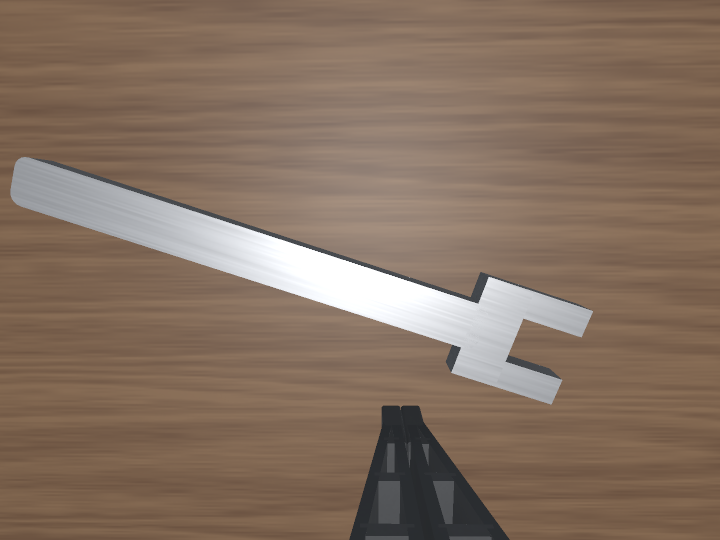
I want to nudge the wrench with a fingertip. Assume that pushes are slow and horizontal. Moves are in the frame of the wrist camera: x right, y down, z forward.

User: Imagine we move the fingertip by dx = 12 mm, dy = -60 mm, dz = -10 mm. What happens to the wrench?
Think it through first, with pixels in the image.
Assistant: The push goes from (400, 428) to (444, 247).
In the image, it goes mostly up.
The center of mass is at (327, 276).
The push's line passes right of the center of mass.
Pushing up, right of the center of mass, turns it counterclockwise.
Answer: It slides, and turns counterclockwise by about 20° (seen from above).
